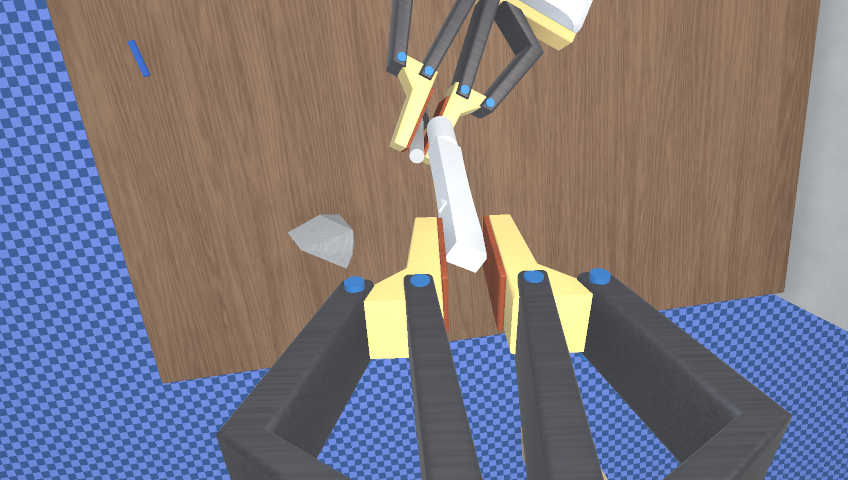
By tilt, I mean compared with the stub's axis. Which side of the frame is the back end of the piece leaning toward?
Right

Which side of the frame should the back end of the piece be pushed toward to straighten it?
Left

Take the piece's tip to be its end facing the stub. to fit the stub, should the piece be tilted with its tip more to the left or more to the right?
right

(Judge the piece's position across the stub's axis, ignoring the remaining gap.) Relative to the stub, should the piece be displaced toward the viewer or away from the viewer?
Away from the viewer

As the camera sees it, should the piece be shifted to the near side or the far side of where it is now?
the far side

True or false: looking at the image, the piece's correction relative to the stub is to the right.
False

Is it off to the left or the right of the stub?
right

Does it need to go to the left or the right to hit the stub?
left

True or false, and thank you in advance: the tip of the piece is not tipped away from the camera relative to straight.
True

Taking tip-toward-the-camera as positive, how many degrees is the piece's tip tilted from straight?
10 degrees

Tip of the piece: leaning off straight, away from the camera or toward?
Toward
